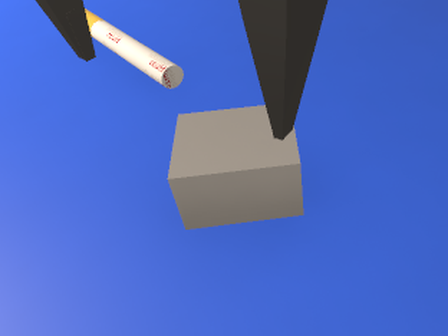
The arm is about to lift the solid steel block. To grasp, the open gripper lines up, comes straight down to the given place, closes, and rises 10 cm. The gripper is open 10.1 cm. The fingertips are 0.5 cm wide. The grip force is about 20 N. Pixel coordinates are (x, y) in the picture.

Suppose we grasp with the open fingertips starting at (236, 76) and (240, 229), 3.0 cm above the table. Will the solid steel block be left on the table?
No.
